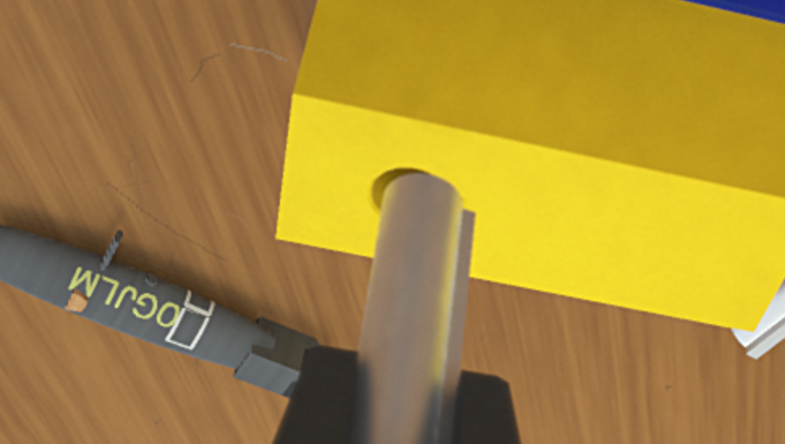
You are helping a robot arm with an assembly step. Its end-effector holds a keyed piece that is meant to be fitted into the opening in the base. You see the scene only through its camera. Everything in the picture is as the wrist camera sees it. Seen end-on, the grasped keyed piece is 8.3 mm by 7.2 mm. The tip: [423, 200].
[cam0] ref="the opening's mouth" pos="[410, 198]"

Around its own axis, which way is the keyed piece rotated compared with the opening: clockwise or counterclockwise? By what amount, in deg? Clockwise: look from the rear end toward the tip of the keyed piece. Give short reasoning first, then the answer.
Across its tip, its midline runs from [379, 185] to [466, 214]
Matched to the opening, that would run from [377, 191] to [468, 208]
So it's rolled about 11° clockwise
Answer: clockwise, 11 degrees
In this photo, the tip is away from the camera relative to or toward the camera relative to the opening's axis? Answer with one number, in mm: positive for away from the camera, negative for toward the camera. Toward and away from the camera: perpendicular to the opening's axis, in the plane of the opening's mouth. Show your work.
Tip at [423, 200], opening at [410, 198]
Gap along the axis ≈ 8.7 mm
Pushed straight in, it lands at [433, 134]
Its miss has a component of 67.0 px toward the camera
Scale that way ≈ 7.44 px/mm
Offset = 67.0 / 7.44 = 9.0 mm
Answer: -9.0
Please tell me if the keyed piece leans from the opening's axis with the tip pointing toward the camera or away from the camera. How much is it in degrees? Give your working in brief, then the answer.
Tip at [423, 200]
20 mm back along its center line: [399, 374]
If it were straight, that would be at [395, 375]
The difference has a component of 1.1 px toward the camera
At about 7.47 px/mm, that's 1.1 / 7.47 = 0.1 mm
Its rear end leans asin(0.1 / 20) = 0° that way
Answer: 0 degrees
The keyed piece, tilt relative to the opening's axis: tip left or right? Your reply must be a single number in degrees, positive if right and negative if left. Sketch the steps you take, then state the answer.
Tip at [423, 200]
20 mm back along its center line: [399, 374]
If it were straight, that would be at [395, 375]
The difference has a component of 3.6 px right
At about 12.44 px/mm, that's 3.6 / 12.44 = 0.3 mm
Its rear end leans asin(0.3 / 20) = 1° that way, so its tip points left
Answer: -1
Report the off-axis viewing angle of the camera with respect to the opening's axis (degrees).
46 degrees
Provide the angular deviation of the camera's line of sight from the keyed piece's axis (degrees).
45 degrees
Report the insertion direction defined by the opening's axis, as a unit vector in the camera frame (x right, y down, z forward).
[0.05, -0.77, 0.64]
